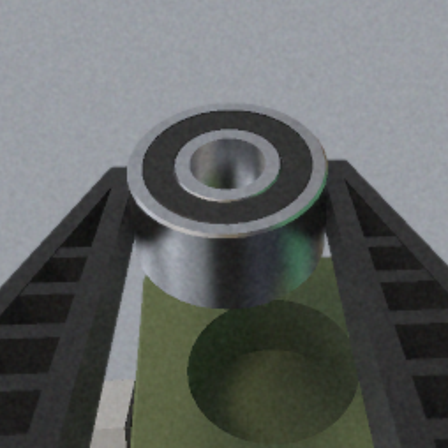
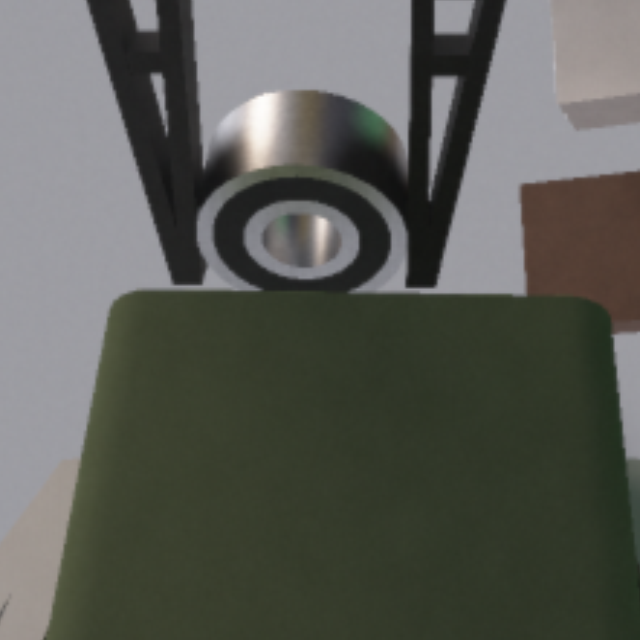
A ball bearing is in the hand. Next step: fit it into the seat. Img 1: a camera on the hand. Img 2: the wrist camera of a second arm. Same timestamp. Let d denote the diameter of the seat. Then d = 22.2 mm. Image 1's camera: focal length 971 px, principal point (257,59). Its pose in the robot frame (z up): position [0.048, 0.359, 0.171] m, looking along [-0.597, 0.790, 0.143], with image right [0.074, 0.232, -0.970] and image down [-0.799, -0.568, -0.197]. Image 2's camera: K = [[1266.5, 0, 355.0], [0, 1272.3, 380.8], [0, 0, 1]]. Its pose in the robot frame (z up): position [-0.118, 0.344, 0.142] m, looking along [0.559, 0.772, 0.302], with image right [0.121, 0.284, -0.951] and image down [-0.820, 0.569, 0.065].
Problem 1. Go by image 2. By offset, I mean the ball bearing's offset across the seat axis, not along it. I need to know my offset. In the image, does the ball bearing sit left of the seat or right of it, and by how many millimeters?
Left of it, 4.8 mm

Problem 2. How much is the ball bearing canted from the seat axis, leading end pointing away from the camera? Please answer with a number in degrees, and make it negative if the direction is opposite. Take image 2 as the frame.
0.0

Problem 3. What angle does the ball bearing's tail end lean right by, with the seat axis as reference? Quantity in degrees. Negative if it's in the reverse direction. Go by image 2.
0.0
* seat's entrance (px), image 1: (273,366)
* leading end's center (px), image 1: (230,234)
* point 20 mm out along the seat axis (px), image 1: (272,259)
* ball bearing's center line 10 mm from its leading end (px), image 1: (227,168)
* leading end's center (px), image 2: (301,241)
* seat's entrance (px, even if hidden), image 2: (338,443)
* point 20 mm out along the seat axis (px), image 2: (346,276)
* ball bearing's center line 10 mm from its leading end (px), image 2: (307,171)
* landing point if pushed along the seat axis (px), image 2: (285,442)
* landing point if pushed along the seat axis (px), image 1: (235,369)

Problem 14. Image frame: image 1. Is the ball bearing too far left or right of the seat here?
left

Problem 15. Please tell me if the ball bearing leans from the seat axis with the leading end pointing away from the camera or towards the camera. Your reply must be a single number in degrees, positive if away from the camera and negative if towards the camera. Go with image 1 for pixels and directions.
0.0
